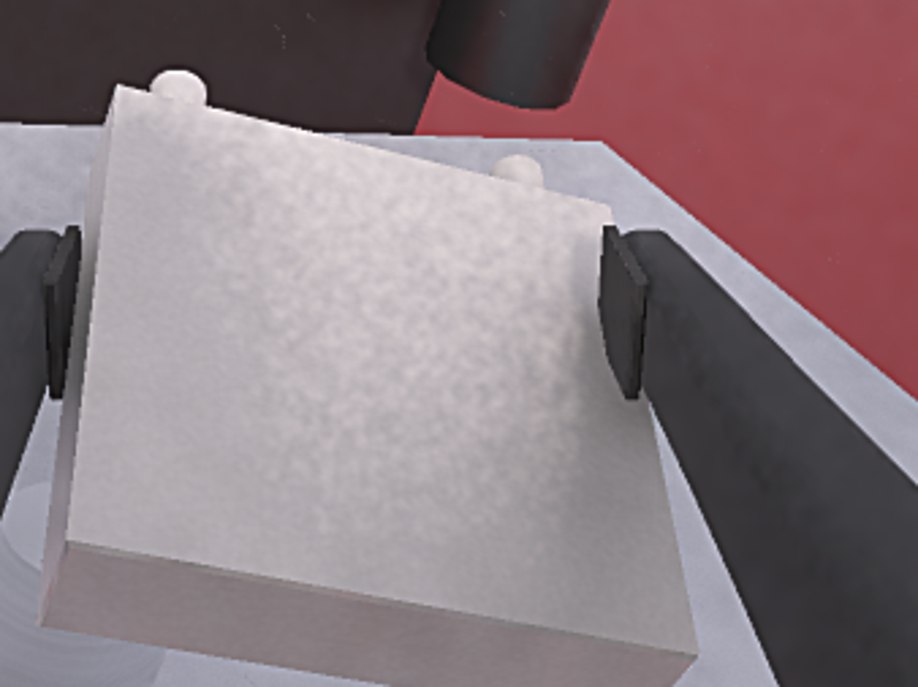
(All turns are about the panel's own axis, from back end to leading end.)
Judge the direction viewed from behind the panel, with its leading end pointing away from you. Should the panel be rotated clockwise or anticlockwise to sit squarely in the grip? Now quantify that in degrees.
18° anticlockwise
